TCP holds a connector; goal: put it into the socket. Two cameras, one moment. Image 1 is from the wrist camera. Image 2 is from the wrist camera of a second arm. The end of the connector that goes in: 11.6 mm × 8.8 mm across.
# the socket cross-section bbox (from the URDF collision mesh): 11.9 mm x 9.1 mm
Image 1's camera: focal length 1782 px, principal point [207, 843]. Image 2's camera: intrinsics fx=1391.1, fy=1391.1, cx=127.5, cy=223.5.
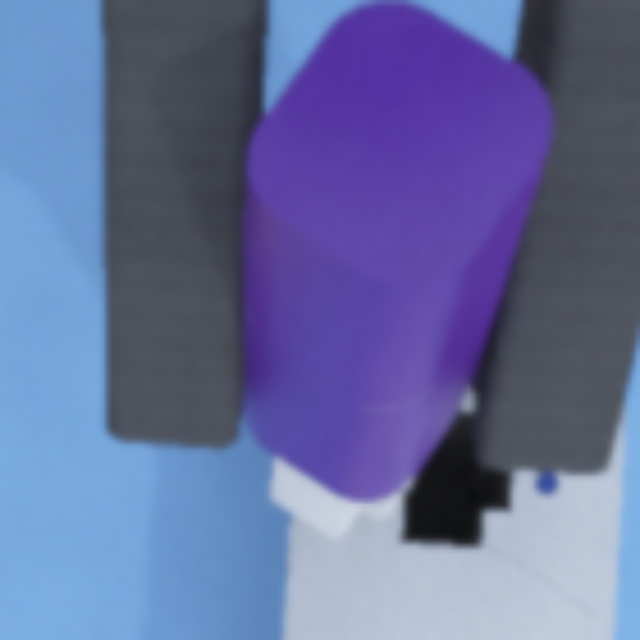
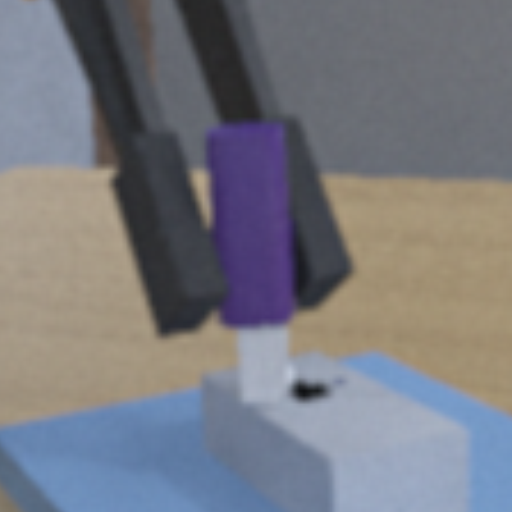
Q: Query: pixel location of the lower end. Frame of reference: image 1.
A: [343, 465]
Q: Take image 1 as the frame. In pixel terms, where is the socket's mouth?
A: [446, 477]
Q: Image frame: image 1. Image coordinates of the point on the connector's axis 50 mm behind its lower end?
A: [398, 150]
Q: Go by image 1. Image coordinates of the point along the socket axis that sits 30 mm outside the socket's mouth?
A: [498, 337]
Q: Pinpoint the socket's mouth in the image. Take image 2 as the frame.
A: [301, 390]
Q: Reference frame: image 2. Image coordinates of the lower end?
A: [261, 394]
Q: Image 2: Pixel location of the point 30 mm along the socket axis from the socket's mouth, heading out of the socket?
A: [295, 239]
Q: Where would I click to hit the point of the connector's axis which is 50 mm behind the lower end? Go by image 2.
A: [244, 134]
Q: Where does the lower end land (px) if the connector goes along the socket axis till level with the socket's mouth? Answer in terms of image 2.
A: [261, 399]
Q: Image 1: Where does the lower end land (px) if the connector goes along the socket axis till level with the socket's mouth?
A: [342, 469]
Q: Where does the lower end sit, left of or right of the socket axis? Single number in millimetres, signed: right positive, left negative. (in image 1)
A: -8.5
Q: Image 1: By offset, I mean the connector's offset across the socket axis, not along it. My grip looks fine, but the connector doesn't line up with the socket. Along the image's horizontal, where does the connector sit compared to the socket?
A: To the left of it.
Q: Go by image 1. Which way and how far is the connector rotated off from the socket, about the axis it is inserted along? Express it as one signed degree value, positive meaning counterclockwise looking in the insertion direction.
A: -30°
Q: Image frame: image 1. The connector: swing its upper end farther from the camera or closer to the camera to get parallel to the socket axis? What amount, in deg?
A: Closer, 2°
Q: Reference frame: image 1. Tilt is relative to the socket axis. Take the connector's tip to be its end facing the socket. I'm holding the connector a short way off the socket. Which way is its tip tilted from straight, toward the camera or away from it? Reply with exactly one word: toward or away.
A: toward
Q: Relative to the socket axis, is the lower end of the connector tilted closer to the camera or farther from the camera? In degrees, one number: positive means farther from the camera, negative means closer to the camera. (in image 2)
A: -2
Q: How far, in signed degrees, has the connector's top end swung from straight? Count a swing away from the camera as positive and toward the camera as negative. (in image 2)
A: +2°
